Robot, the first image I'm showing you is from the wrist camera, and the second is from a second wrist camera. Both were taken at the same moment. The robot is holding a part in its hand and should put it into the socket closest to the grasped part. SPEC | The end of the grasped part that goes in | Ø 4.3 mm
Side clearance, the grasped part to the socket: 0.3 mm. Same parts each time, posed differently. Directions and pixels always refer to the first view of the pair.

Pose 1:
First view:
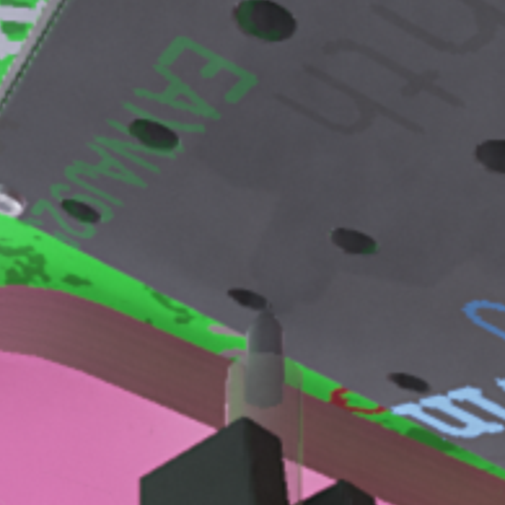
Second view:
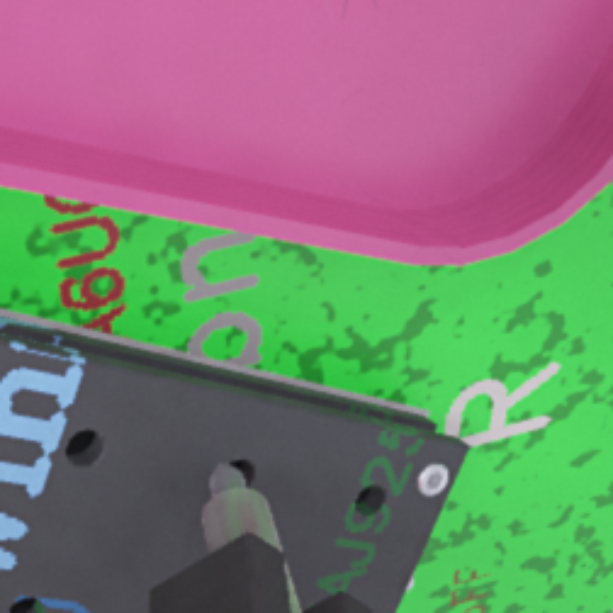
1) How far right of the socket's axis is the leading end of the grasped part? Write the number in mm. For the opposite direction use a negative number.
2.5
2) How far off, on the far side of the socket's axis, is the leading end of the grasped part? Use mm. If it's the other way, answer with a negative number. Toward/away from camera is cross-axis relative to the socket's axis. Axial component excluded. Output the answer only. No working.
1.8
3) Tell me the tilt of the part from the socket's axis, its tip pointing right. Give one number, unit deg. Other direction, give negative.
-14

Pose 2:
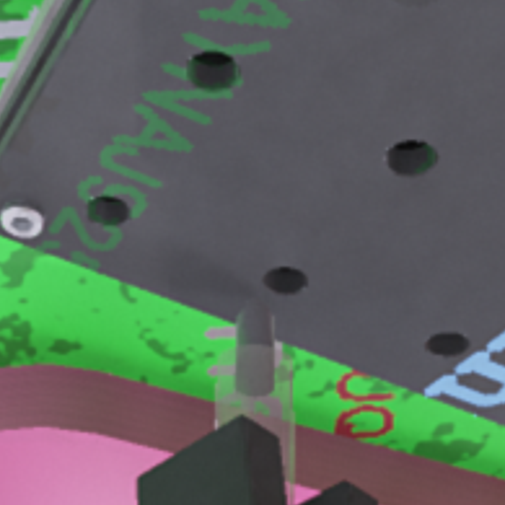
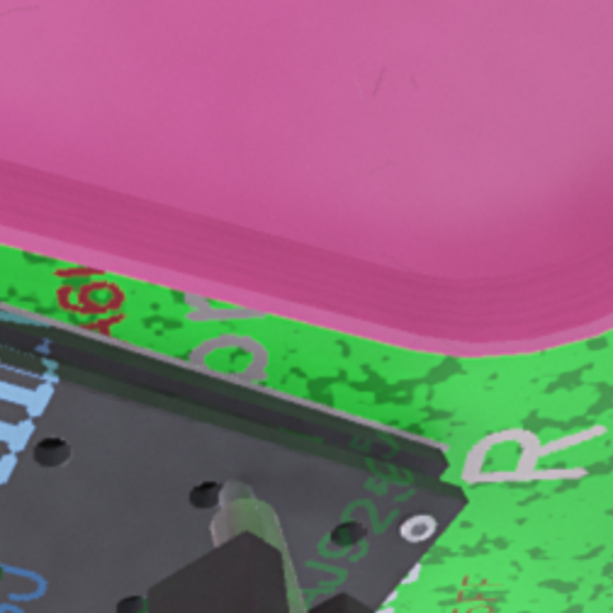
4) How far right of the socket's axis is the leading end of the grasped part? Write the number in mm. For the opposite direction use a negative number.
-3.2
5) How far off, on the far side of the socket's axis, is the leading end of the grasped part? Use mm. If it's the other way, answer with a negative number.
2.6
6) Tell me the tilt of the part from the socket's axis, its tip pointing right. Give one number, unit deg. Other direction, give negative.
-1

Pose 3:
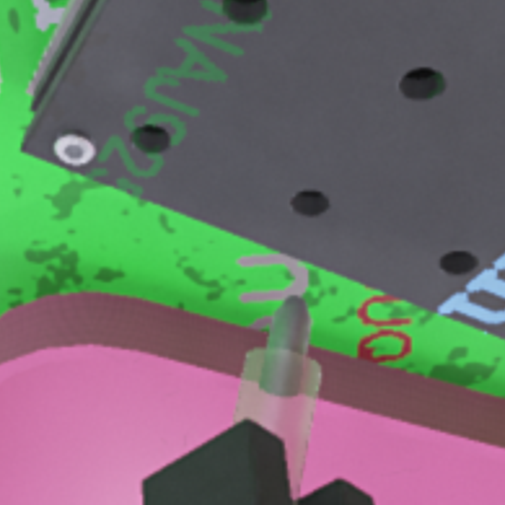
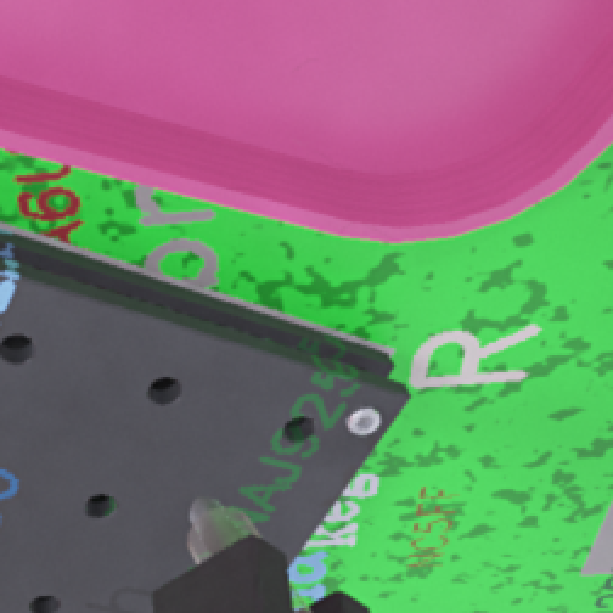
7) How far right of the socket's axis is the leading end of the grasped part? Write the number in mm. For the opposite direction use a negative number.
-1.4
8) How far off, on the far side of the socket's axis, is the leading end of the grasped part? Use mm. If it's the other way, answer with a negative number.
-4.5
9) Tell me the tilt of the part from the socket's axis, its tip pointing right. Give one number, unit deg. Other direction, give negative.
9
